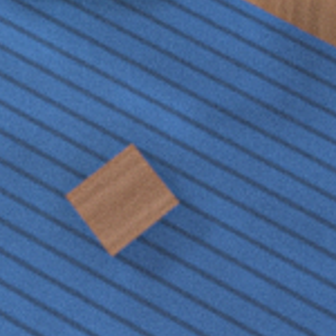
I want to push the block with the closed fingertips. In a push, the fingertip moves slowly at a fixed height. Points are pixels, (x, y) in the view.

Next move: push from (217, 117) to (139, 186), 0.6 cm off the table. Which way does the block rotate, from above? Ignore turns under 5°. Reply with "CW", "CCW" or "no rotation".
no rotation
